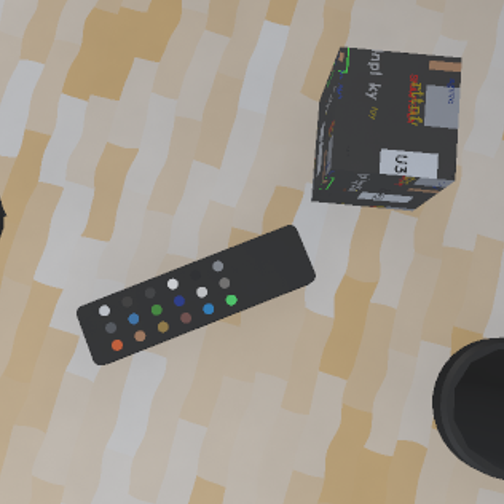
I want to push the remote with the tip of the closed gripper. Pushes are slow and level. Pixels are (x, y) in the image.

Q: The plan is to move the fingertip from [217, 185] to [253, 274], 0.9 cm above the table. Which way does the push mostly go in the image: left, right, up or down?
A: down

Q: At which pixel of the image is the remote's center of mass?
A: [196, 295]

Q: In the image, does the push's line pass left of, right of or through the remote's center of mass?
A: Right of it

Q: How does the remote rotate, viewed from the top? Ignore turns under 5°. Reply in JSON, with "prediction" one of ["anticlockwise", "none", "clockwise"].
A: {"prediction": "clockwise"}
